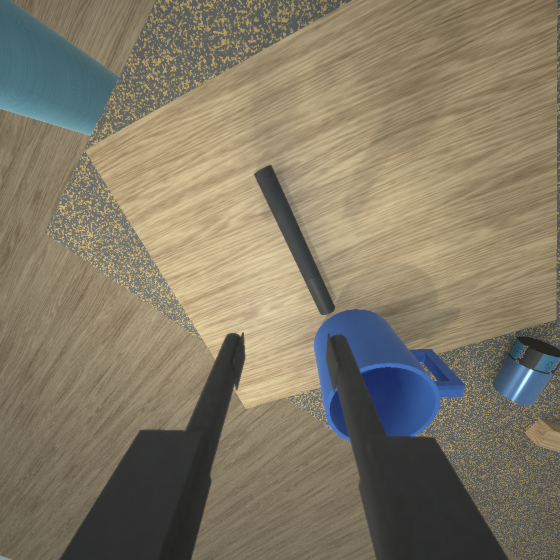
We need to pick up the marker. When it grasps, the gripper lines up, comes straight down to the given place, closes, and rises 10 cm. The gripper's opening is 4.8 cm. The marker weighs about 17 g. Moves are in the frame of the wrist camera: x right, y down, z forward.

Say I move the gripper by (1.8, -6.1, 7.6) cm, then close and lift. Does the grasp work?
Yes.

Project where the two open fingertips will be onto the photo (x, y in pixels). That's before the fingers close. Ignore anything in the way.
(277, 255) and (329, 256)

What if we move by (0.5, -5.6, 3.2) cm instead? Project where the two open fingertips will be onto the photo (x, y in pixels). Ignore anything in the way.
(258, 255) and (324, 255)

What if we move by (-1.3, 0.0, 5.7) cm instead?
(239, 325) and (296, 326)

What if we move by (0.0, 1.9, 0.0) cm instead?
(244, 377) and (326, 379)

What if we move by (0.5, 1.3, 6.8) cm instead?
(262, 337) and (316, 338)

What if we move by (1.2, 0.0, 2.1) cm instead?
(267, 336) and (338, 337)

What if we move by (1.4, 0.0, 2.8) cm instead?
(270, 334) and (338, 334)

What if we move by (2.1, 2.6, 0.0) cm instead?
(280, 389) and (362, 391)
